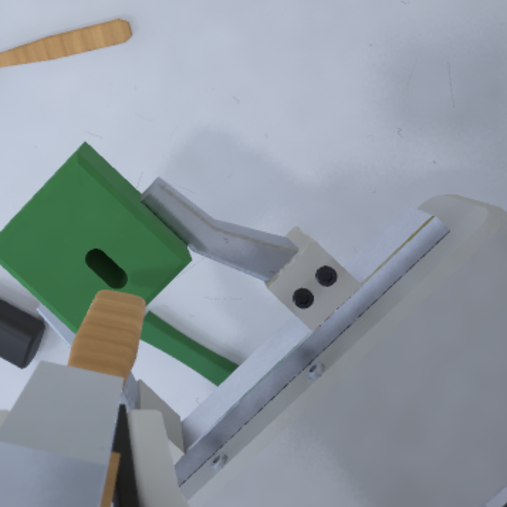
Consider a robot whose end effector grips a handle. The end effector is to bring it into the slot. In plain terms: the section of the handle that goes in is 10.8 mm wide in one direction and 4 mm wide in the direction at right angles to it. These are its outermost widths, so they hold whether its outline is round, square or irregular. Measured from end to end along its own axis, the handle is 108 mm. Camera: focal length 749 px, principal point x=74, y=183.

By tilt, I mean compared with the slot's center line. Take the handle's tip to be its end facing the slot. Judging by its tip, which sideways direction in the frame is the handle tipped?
Right
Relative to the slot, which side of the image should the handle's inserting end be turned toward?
Left
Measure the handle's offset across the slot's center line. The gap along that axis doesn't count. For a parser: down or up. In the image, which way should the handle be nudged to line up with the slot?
up
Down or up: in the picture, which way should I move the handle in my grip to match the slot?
up
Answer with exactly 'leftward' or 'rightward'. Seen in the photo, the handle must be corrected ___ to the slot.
leftward
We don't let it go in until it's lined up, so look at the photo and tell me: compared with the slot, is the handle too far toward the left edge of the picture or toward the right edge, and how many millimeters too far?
Toward the right edge, 4 mm
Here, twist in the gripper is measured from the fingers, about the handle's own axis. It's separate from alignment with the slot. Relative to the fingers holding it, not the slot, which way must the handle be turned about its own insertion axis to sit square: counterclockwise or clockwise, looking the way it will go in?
Counterclockwise
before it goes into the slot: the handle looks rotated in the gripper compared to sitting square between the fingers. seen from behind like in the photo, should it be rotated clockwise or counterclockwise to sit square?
counterclockwise
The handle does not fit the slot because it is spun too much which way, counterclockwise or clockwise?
counterclockwise
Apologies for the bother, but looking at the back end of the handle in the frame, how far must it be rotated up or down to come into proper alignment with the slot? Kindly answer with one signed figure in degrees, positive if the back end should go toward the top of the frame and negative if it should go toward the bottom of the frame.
-4°
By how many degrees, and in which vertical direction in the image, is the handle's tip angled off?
4° down
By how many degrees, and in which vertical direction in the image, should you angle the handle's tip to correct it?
4° up
